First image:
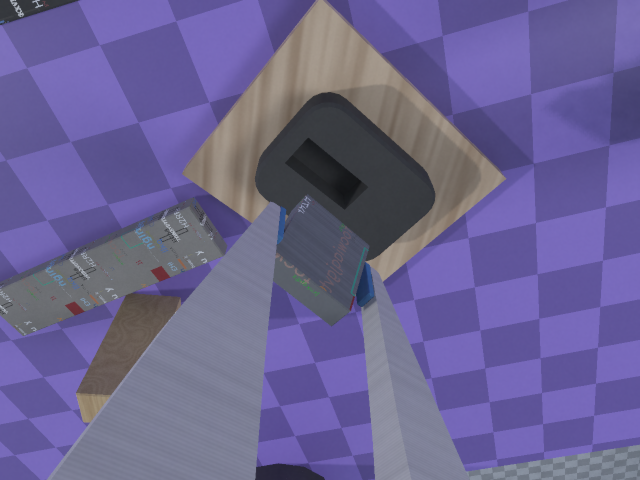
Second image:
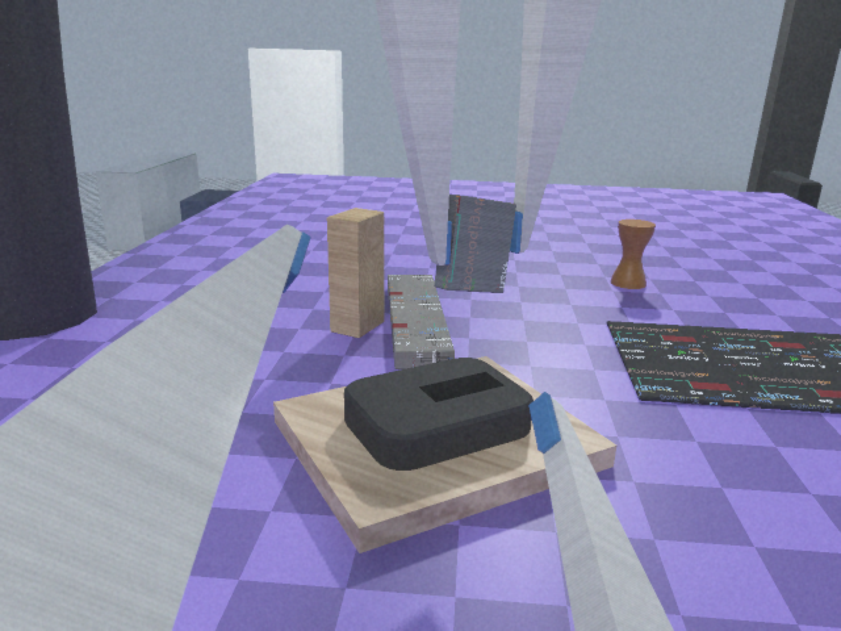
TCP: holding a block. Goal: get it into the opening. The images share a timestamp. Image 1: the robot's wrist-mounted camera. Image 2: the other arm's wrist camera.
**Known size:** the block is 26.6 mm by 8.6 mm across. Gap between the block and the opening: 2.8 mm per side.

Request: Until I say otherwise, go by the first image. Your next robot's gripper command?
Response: Tilt the block's rear end 13.8 degrees right, pivoting on its leading end. Turn it 3.1 degrees clockwise, as seen from its rear end. Then guide it straight in.

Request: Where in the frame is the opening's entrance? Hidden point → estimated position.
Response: (327, 175)

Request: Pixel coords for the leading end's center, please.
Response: (331, 227)

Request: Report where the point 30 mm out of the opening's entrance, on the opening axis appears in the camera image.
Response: (328, 213)

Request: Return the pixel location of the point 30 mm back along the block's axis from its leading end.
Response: (307, 281)

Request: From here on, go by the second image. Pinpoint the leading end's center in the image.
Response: (469, 290)

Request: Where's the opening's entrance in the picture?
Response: (462, 386)

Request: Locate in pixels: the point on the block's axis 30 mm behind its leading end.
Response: (480, 210)

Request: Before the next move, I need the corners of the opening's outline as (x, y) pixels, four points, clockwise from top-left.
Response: (418, 387), (485, 371), (505, 385), (435, 402)

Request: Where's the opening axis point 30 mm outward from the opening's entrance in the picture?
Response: (465, 316)

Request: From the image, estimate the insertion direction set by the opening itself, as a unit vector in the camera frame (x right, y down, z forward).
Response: [-0.03, 0.93, 0.37]

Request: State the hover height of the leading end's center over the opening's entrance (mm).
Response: 41.1 mm

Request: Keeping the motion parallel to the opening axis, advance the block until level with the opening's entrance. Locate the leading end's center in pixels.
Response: (464, 387)

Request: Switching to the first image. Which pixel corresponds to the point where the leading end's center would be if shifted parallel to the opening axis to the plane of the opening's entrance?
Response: (328, 173)
